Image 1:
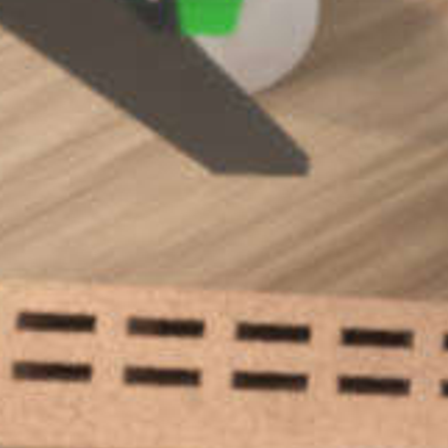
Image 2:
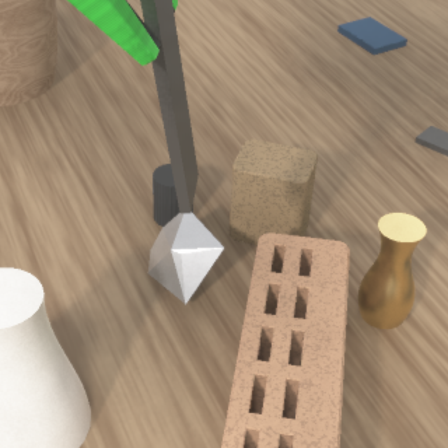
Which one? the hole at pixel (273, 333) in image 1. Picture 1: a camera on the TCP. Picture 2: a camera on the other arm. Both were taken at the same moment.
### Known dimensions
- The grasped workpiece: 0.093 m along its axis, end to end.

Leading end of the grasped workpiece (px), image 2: (189, 193)
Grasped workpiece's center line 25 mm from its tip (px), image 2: (180, 141)
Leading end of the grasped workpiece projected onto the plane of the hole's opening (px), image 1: (285, 208)
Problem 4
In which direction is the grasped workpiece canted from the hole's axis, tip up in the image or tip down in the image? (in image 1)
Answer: Down
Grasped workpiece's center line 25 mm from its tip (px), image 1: (213, 125)
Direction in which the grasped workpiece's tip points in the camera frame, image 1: [0.11, 0.18, 0.98]
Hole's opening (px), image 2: (265, 342)
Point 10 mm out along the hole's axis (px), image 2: (267, 324)
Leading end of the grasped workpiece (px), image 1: (263, 166)
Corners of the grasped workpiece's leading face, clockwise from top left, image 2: (187, 174), (198, 175), (191, 214), (180, 213)
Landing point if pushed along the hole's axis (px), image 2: (186, 330)
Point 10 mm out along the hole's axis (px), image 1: (270, 333)
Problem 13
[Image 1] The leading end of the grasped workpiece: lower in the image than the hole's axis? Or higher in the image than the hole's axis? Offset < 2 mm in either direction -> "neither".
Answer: Higher
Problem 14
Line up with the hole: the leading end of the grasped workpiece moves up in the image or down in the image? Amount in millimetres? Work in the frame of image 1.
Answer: 30.6 mm down
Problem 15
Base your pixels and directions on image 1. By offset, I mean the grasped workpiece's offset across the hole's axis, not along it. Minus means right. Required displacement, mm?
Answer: 2.4 mm
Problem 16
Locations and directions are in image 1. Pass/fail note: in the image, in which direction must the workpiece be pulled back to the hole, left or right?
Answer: Left
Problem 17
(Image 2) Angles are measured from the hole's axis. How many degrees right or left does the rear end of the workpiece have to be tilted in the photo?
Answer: 6° right.
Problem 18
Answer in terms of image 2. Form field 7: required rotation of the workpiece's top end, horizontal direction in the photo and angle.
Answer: Right, 6°
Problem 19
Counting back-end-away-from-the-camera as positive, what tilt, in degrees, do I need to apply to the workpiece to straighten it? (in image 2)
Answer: 13 degrees
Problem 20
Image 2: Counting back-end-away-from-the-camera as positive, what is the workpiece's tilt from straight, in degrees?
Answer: -13 degrees
